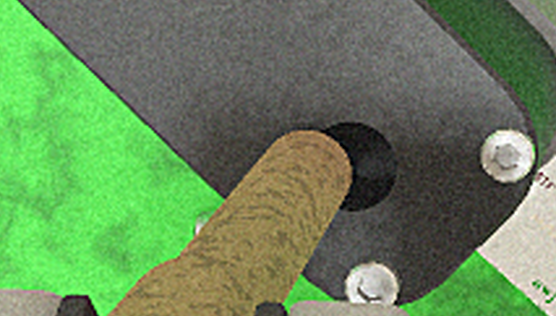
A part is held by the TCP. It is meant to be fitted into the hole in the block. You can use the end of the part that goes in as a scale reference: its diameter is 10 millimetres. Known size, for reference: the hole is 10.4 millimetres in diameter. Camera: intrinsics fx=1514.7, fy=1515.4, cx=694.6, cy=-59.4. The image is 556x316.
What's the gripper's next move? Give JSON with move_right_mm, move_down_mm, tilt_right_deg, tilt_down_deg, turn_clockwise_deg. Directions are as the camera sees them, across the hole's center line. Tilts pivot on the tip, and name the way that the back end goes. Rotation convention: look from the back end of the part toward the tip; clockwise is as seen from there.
{"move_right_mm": 4.4, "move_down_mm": 0.0, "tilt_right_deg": -4, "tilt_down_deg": 0, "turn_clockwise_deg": 0}
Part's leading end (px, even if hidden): [308, 170]
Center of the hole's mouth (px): [351, 166]
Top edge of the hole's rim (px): [350, 121]
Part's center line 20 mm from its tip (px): [270, 224]
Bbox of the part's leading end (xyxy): [275, 139, 340, 201]
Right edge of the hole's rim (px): [397, 166]
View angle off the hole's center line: 20 degrees
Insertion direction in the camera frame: [0.01, -0.11, 0.99]
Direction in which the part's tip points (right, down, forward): [-0.06, -0.12, 0.99]
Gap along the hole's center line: 2.0 mm
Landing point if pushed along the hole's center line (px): [312, 166]
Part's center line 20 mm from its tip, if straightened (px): [255, 223]
